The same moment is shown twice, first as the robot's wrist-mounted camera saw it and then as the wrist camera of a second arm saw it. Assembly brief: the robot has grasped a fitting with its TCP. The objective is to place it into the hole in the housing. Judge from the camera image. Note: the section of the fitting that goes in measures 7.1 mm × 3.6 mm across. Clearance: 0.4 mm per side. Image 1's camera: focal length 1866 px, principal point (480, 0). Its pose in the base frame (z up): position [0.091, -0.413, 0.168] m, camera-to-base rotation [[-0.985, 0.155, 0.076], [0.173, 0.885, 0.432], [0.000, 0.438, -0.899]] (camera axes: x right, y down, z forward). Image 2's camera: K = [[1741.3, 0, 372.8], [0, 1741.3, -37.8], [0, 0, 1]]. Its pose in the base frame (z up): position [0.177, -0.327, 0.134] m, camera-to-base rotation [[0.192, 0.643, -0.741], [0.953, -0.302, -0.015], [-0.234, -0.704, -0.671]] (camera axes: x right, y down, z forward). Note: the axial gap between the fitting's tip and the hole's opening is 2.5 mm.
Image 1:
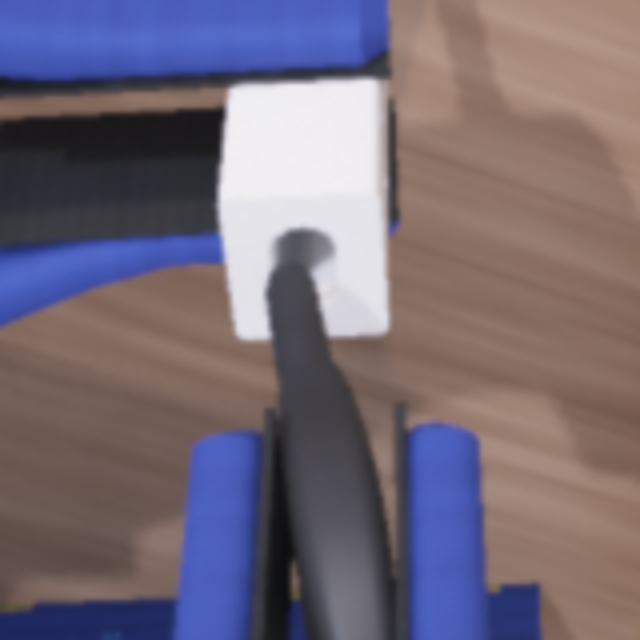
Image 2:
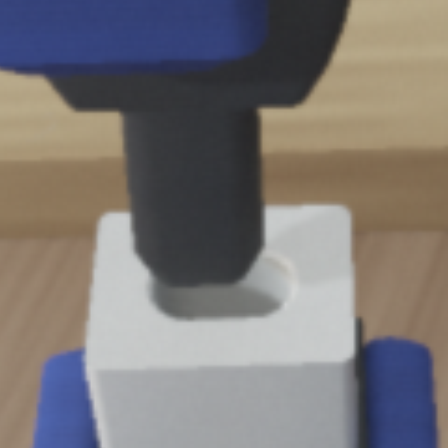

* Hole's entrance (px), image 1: (306, 268)
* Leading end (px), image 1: (289, 287)
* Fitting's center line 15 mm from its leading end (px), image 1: (322, 463)
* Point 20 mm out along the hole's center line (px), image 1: (295, 508)
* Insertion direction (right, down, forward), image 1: [-0.04, -0.63, 0.78]
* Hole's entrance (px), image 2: (222, 284)
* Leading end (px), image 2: (201, 269)
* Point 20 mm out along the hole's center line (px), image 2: (195, 19)
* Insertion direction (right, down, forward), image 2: [0.01, 0.75, 0.66]
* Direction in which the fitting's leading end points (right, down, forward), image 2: [0.00, 0.86, 0.51]
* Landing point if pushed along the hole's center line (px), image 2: (204, 299)
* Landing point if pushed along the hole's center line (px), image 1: (290, 259)
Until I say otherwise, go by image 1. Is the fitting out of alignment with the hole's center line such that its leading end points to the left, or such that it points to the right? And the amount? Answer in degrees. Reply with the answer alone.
10 degrees left
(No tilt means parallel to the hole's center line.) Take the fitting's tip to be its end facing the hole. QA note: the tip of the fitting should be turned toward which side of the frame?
Right
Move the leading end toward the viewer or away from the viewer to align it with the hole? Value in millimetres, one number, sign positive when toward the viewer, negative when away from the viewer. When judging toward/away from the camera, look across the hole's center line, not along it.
-1
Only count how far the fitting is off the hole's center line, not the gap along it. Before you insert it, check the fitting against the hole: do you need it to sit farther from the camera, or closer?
Farther
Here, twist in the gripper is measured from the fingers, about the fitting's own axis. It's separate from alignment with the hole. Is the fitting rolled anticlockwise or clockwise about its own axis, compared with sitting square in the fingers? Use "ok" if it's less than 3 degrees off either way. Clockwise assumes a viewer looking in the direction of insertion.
ok
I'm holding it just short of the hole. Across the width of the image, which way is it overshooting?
To the left.
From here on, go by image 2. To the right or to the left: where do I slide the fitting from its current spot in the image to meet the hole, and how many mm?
To the right, 1 mm
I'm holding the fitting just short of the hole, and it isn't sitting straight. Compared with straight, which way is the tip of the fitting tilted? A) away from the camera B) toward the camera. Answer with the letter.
B
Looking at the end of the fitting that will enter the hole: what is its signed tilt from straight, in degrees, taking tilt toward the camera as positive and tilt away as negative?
10°
